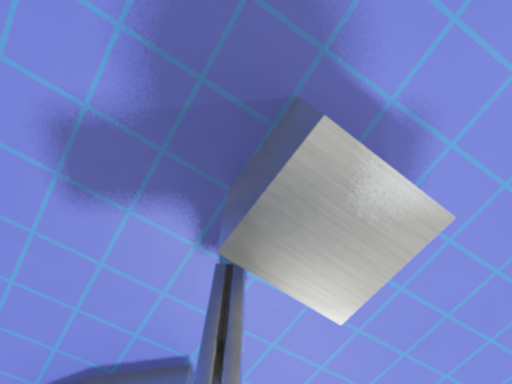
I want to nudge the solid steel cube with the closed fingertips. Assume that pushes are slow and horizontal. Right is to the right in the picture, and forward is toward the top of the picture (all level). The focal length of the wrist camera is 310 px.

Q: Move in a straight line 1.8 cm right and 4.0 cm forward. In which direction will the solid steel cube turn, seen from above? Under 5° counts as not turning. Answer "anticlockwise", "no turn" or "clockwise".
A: clockwise

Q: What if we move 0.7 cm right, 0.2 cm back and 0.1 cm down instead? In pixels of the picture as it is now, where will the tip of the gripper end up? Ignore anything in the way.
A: (246, 286)

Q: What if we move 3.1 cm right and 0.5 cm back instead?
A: (298, 292)

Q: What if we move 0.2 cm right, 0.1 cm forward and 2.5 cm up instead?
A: (232, 324)

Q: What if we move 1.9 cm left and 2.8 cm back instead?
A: (194, 330)
